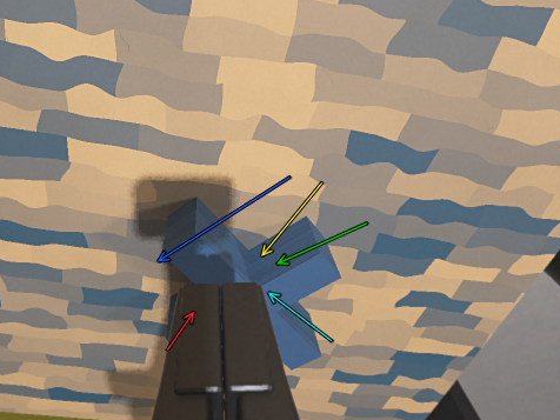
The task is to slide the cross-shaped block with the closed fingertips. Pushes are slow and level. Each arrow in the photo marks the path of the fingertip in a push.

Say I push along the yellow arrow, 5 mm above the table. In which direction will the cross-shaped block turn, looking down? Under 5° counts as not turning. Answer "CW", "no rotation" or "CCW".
CW
